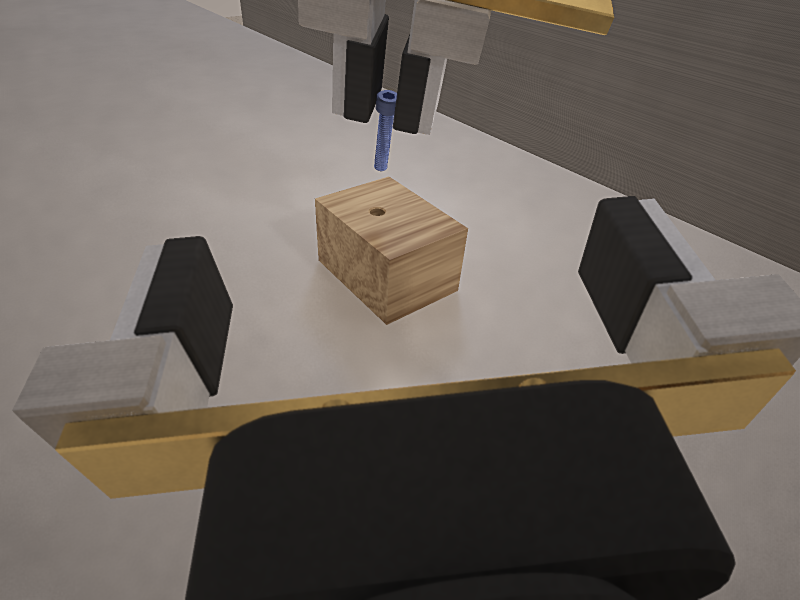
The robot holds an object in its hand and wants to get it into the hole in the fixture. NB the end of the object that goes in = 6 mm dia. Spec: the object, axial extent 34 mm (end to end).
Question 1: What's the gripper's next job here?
Tilt the object's tail end 4° to the left and 13° away from the viewer, pivoting on its tip. Shift the object 1 mm to the left and 4 mm toward the viewer. Then push it straight in.

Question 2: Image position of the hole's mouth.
x=377, y=211

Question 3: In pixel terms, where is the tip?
x=380, y=167

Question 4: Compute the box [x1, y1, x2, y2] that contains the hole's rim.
[369, 207, 384, 215]

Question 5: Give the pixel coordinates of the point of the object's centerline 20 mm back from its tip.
x=385, y=128

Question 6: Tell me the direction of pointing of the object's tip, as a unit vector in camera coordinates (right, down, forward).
[-0.12, 0.59, 0.80]

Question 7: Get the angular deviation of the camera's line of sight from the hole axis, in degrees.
60

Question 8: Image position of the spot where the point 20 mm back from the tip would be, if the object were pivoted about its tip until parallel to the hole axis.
x=381, y=122

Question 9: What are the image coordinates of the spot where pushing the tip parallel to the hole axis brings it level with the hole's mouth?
x=379, y=207
